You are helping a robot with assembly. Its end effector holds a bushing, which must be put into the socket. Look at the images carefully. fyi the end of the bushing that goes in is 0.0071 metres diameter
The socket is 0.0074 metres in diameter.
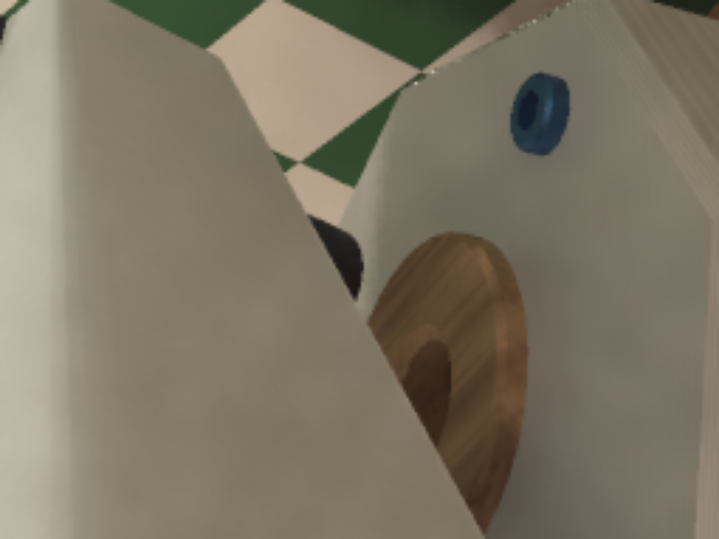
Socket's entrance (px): [414, 402]
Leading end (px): [321, 287]
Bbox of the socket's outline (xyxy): [385, 337, 445, 468]
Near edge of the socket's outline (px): [442, 410]
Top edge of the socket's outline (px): [427, 337]
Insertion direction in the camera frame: [0.93, 0.28, 0.22]
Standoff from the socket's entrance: 4.7 mm
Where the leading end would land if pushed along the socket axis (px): [393, 305]
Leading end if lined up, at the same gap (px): [339, 384]
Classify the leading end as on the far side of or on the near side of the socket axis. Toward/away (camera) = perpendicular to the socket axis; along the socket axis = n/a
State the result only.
Far side
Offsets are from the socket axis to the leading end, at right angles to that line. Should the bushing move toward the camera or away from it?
toward
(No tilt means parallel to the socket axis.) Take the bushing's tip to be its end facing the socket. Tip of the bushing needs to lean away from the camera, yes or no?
No
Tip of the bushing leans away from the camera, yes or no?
Yes
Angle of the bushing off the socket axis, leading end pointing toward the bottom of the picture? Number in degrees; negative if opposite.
8
